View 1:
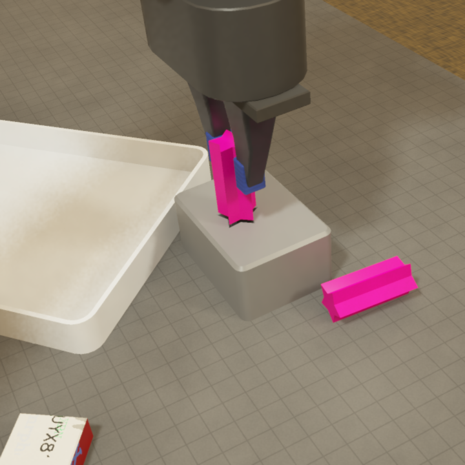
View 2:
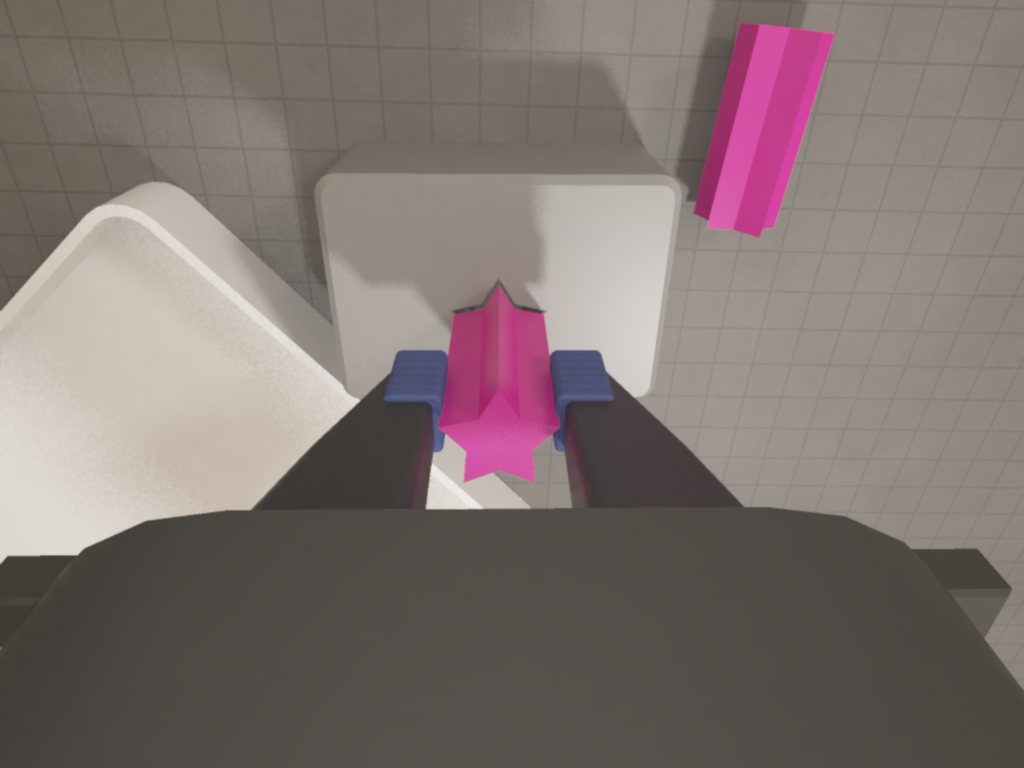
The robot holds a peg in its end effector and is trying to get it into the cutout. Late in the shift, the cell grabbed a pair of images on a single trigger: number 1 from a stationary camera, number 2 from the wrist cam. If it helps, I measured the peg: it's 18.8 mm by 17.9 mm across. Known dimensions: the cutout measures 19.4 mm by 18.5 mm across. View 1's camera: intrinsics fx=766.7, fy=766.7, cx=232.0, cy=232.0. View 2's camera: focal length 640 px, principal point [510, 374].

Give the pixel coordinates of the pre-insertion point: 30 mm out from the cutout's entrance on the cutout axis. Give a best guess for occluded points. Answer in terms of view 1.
[232, 162]
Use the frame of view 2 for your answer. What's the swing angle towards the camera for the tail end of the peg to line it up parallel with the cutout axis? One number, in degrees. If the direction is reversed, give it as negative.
0
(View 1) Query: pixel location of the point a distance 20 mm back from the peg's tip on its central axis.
[234, 178]
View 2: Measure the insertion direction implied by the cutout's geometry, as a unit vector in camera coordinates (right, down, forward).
[-0.02, -0.51, 0.86]
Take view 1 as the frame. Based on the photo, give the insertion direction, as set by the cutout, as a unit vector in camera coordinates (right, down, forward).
[0.09, 0.78, 0.62]
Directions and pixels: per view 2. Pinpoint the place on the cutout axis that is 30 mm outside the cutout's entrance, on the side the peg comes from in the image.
[498, 401]
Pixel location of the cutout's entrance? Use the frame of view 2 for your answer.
[498, 325]
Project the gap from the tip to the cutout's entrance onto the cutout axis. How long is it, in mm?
1.4 mm
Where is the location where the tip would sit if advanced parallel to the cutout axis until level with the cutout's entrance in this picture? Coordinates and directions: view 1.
[238, 214]
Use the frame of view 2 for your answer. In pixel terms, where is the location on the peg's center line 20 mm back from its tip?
[499, 376]
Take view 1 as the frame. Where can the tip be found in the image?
[238, 212]
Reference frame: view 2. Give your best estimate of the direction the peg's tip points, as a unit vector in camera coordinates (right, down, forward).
[-0.02, -0.51, 0.86]
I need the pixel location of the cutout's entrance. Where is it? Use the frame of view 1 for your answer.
[238, 214]
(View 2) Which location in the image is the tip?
[498, 327]
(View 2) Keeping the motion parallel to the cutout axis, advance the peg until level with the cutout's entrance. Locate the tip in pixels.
[498, 325]
